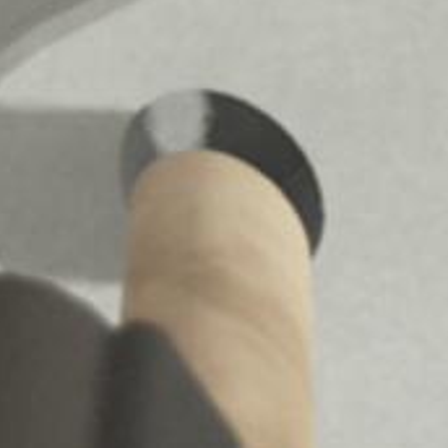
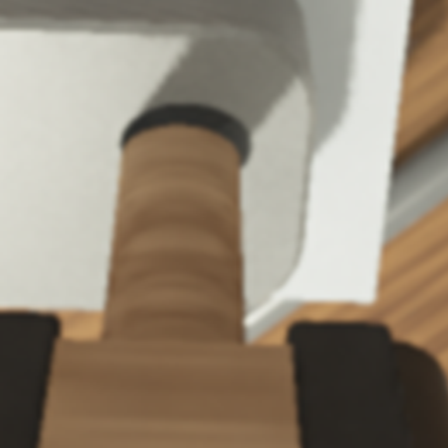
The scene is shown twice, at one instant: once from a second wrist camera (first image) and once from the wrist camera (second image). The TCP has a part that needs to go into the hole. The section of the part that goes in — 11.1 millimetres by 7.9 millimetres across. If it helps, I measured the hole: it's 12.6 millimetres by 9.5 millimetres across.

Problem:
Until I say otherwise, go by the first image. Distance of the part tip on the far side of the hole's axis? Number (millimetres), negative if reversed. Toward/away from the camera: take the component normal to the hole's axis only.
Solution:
1

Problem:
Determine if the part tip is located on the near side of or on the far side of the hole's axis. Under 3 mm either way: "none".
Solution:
none
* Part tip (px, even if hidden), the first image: [220, 232]
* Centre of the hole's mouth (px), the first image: [222, 192]
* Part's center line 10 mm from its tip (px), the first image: [216, 353]
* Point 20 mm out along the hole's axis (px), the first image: [213, 442]
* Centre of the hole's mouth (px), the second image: [186, 145]
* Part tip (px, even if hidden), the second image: [180, 158]
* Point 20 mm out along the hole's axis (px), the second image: [182, 279]
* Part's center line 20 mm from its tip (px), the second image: [175, 298]
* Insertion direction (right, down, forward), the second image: [0.00, -0.45, 0.89]
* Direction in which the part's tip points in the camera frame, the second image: [0.00, -0.45, 0.89]
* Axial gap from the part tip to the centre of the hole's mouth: 3 mm
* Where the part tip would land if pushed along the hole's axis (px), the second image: [180, 142]
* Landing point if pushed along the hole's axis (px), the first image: [221, 202]

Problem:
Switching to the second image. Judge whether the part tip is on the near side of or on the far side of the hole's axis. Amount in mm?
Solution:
0 mm
